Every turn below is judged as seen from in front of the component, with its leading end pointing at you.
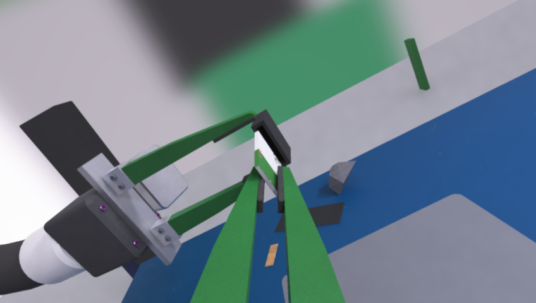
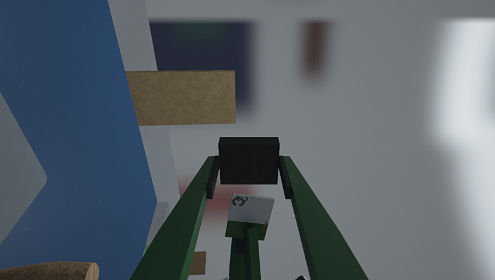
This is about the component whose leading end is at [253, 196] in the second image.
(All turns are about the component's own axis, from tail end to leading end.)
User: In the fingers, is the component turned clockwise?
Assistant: yes
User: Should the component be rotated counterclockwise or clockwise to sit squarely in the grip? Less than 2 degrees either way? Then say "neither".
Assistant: counterclockwise
